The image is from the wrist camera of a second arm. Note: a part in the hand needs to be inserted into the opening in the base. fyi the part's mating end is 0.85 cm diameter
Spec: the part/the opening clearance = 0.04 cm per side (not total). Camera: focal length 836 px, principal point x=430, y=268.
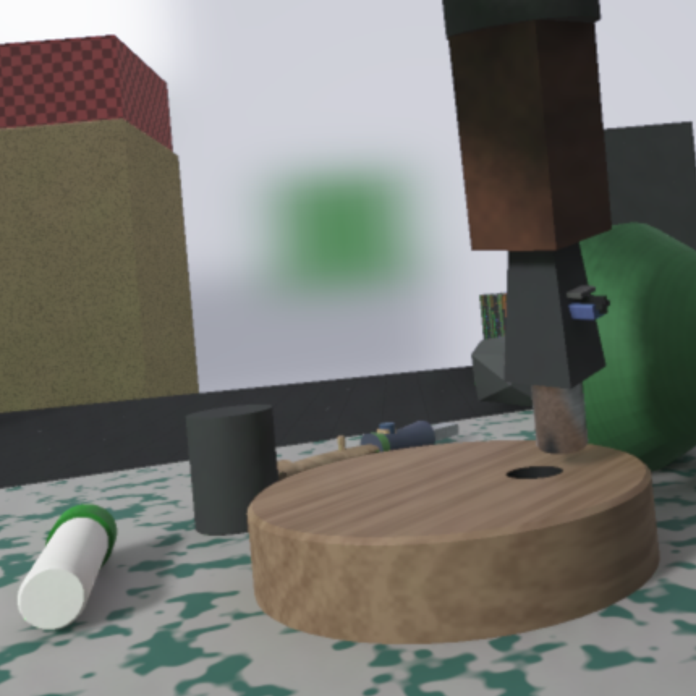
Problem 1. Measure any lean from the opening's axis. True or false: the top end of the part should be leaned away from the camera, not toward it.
True

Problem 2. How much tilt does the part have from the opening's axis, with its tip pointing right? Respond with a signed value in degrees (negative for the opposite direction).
0

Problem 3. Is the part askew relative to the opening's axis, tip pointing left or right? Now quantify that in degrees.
0°

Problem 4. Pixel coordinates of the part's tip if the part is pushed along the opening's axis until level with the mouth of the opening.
x=564, y=466

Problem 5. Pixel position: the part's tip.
x=562, y=444

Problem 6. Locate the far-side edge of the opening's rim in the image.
x=534, y=466

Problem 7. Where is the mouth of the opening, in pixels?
x=534, y=472

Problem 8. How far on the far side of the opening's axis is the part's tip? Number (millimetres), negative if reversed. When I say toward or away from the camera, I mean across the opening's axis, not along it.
+3.0

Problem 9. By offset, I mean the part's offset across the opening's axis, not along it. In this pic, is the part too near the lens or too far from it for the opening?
Too far

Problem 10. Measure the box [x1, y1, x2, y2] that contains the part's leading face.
[538, 435, 586, 454]

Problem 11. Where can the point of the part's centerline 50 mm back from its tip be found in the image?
x=533, y=140

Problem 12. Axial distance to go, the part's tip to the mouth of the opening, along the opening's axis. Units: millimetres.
3.5 mm

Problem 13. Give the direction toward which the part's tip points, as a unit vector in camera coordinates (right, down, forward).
[0.12, 0.98, 0.16]
